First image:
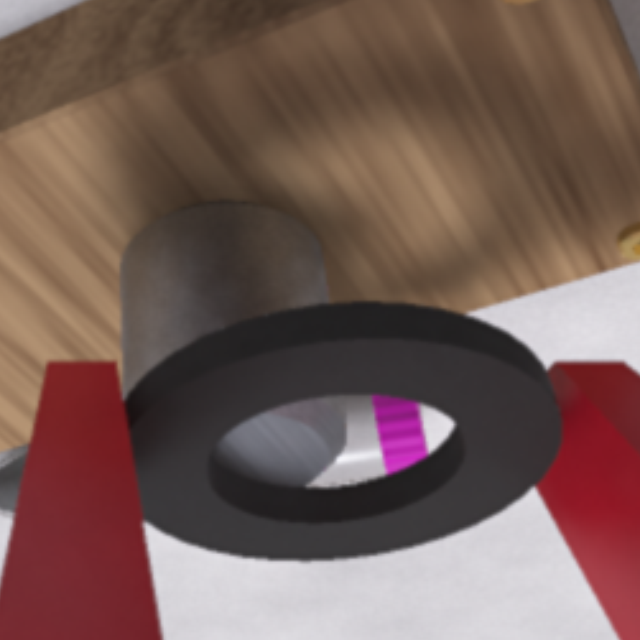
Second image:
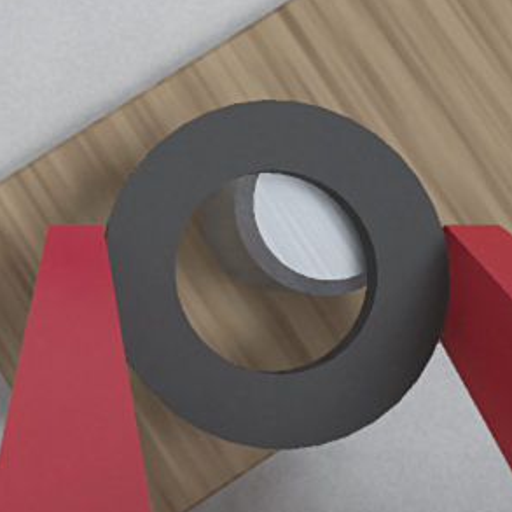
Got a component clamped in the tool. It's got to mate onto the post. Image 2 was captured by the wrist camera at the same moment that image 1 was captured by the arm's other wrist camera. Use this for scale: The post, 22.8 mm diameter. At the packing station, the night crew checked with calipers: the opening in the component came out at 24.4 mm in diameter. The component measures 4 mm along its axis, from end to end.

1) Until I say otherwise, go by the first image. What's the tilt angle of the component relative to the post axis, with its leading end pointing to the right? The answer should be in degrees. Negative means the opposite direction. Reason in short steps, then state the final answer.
Leading end at (328, 426)
10 mm back along its center line: (343, 519)
If it were straight, that would be at (340, 519)
The difference has a component of 2.8 px to the right
At about 10.99 px/mm, that's 2.8 / 10.99 = 0.3 mm
Its tail end leans asin(0.3 / 10) = 2° that way, so its leading end points to the left
Final answer: -2
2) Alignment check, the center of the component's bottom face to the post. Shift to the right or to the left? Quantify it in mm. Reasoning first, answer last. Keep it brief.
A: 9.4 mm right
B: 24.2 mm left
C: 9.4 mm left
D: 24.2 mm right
Leading end at (328, 426), post at (236, 460)
Gap along the axis ≈ 0.7 mm
Pushed straight on, it lands at (327, 420)
Its miss has a component of 95.1 px to the right
Scale that way ≈ 10.15 px/mm
Offset = 95.1 / 10.15 = 9.4 mm
Final answer: C
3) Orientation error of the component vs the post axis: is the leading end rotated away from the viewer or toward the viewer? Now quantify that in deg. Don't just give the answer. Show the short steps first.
If it were straight, the component would be seen about 60° from end-on
It's seen about 60° from end-on
Its tail end leans 60 - 60 = 0°
Final answer: 0°
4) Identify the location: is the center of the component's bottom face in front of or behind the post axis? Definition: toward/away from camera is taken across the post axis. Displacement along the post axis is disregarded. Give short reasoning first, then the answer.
The first image: leading end at (328, 426), post at (236, 460)
The second image: leading end at (268, 271), post at (327, 204)
Let g be the gap along the axis, d the offset away from the first image's camera, and s the offset to the right in the first image
s ≈ 9.4 mm
In the first image it looks -2.8 mm out along the axis: 0.87 g + 0.49 d - 0.02 s = -2.8
In the second image it looks 6.7 mm across the axis (down is positive): -1.0 d + 0.02 s = 6.7
Solving: g = 0.7 mm, d = -6.5 mm
Final answer: In front
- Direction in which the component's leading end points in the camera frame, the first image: [0.00, -0.78, 0.63]
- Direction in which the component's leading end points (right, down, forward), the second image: [0.00, 0.12, 0.99]
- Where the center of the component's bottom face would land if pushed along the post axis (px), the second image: (267, 271)
